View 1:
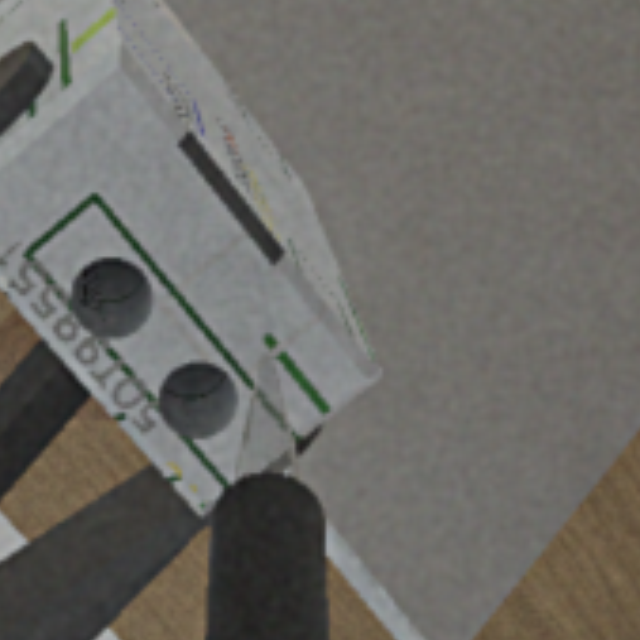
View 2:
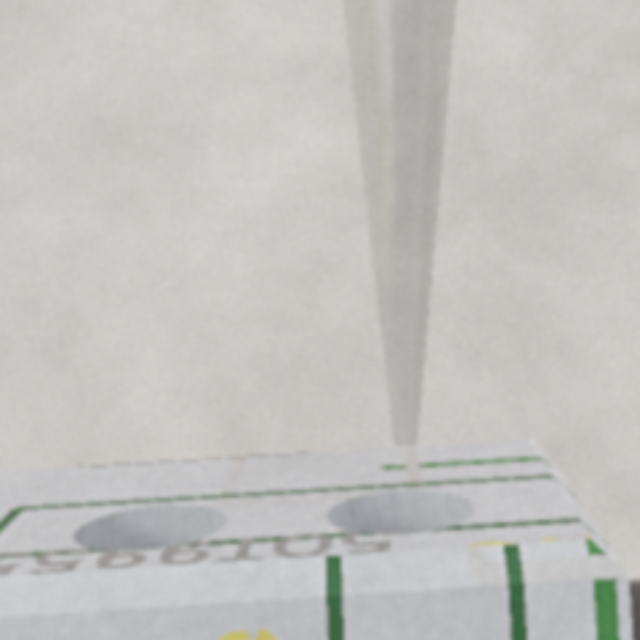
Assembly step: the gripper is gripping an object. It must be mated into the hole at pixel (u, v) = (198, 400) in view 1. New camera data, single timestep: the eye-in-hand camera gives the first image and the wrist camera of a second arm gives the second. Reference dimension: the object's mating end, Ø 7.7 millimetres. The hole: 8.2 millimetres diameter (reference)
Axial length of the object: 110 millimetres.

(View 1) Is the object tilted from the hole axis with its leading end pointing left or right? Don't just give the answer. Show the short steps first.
Leading end at (267, 360)
50 mm back along its center line: (267, 633)
If it were straight, that would be at (327, 571)
The difference has a component of 71.8 px left
At about 12.31 px/mm, that's 71.8 / 12.31 = 5.8 mm
Its tail end leans asin(5.8 / 50) = 7° that way, so its leading end points right
Answer: right

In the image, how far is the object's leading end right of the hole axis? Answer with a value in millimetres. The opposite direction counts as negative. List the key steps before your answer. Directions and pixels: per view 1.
Leading end at (267, 360), hole at (198, 400)
Gap along the axis ≈ 1.8 mm
Pushed straight in, it lands at (265, 354)
Its miss has a component of 76.0 px right
Scale that way ≈ 9.84 px/mm
Offset = 76.0 / 9.84 = 7.7 mm
Answer: 7.7

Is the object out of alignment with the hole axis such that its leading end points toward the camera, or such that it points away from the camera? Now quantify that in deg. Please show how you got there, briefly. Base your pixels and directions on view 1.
Leading end at (267, 360)
50 mm back along its center line: (267, 633)
If it were straight, that would be at (327, 571)
The difference has a component of 49.1 px away from the camera
At about 11.12 px/mm, that's 49.1 / 11.12 = 4.4 mm
Its tail end leans asin(4.4 / 50) = 5° that way, so its leading end points toward the camera
Answer: toward, 5 deg

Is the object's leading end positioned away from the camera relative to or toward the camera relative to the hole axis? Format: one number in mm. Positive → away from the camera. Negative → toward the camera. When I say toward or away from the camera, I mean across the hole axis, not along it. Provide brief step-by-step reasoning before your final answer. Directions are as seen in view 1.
View 1: leading end at (267, 360), hole at (198, 400)
View 2: leading end at (405, 441), hole at (401, 511)
Let g be the gap along the axis, d the offset away from view 1's camera, and s the offset to the right in view 1
s ≈ 7.7 mm
In view 1 it looks -2.5 mm out along the axis: 0.35 g + 0.93 d - 0.05 s = -2.5
In view 2 it looks 4.0 mm out along the axis: 0.96 g - 0.11 d + 0.25 s = 4.0
Solving: g = 1.8 mm, d = -3.0 mm
Answer: -3.0
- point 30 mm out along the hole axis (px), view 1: (221, 518)
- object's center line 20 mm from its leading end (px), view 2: (401, 120)
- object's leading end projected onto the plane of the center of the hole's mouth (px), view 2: (407, 471)

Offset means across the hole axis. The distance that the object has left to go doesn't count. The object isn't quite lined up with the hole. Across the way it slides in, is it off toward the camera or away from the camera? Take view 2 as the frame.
away

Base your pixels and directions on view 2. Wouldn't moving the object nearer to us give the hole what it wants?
Yes

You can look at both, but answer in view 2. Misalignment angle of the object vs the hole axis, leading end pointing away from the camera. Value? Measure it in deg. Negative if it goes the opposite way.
8

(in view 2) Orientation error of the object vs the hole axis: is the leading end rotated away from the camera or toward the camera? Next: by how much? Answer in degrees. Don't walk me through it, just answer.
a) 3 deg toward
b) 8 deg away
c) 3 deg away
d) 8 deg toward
b

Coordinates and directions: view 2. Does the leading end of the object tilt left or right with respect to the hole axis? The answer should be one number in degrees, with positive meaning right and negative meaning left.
-2

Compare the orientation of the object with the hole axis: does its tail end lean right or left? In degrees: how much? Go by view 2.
right, 2 deg
